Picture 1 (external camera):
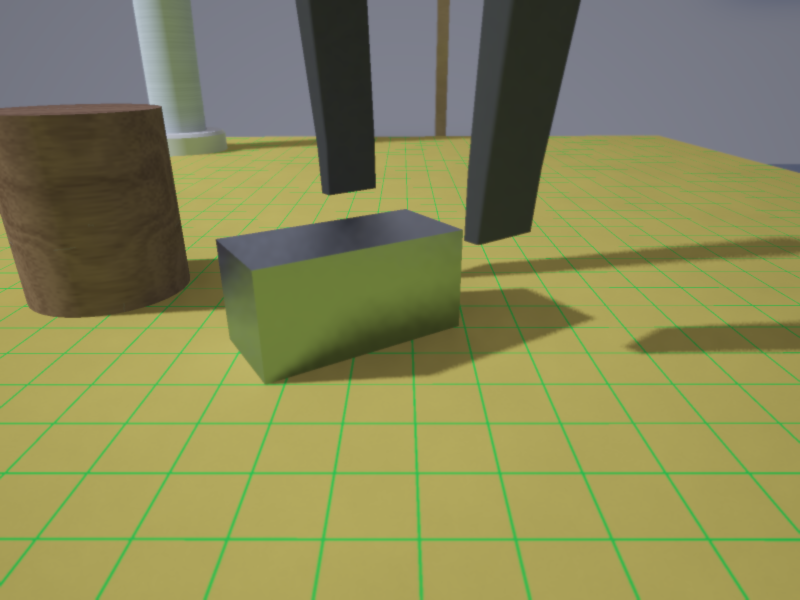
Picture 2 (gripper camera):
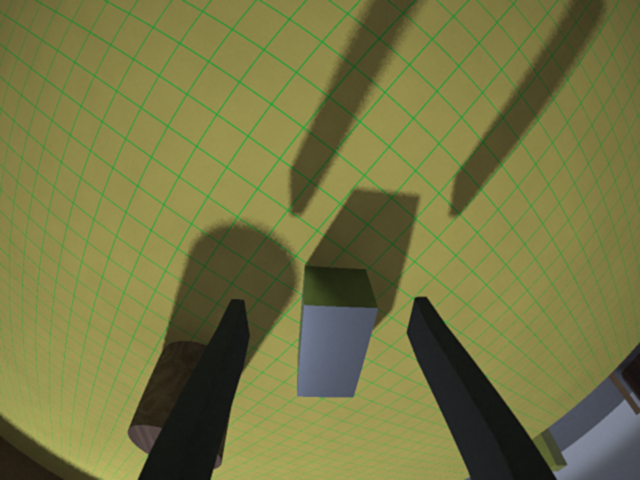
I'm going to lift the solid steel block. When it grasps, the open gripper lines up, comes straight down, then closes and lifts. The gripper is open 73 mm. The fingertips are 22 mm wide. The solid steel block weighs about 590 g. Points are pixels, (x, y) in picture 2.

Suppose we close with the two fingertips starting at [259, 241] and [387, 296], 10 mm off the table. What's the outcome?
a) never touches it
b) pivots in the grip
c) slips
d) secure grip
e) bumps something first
c
